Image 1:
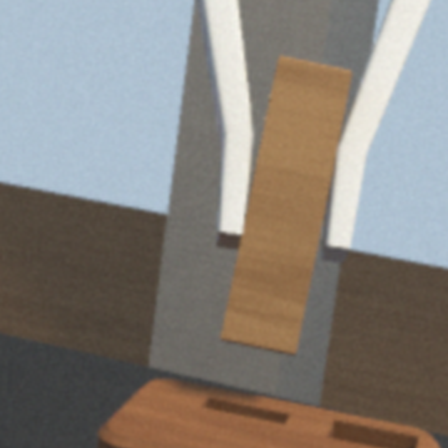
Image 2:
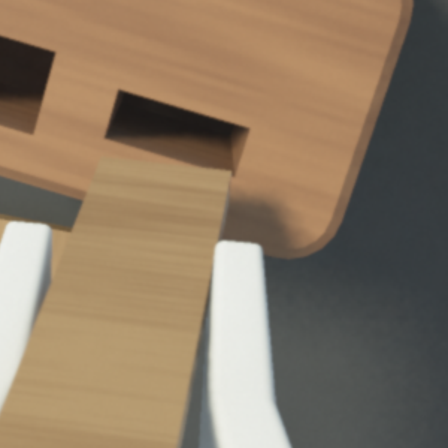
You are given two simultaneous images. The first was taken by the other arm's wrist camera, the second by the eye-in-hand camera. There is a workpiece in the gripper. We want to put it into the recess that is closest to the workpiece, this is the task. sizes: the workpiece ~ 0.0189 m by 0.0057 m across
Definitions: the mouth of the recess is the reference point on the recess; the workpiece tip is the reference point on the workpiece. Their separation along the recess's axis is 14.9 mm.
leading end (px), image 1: [257, 347]
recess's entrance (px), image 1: [245, 410]
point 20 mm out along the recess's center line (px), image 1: [256, 332]
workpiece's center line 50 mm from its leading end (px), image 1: [297, 151]
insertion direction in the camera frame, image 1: [-0.13, 0.98, 0.17]
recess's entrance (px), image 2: [176, 133]
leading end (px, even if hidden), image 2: [165, 179]
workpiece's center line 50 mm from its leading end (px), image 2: [110, 368]
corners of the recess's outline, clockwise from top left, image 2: [118, 88], [250, 128], [234, 177], [103, 138]
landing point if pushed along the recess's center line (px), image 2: [168, 162]
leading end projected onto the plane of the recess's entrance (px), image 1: [249, 405]
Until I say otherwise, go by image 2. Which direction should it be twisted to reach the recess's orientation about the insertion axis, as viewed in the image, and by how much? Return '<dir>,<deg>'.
clockwise,12
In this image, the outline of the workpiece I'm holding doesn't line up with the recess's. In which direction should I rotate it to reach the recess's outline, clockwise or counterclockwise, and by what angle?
Clockwise, 12°.
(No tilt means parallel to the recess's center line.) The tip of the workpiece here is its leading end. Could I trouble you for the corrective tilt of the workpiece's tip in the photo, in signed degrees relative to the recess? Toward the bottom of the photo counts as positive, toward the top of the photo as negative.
+15°
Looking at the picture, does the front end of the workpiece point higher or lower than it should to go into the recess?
higher
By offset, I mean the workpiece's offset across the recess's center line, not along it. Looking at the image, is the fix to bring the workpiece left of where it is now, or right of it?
The fix is to bring it right.
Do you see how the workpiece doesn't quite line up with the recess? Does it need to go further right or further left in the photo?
It needs to go further right.
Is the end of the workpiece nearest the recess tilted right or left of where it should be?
right
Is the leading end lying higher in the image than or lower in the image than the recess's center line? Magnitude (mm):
lower, 5 mm
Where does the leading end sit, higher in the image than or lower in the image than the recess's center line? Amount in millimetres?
lower, 5 mm
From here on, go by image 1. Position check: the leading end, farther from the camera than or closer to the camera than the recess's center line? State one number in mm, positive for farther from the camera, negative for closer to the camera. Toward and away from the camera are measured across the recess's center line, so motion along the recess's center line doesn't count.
5
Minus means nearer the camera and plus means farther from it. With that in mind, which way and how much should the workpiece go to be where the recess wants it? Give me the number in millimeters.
-5 mm
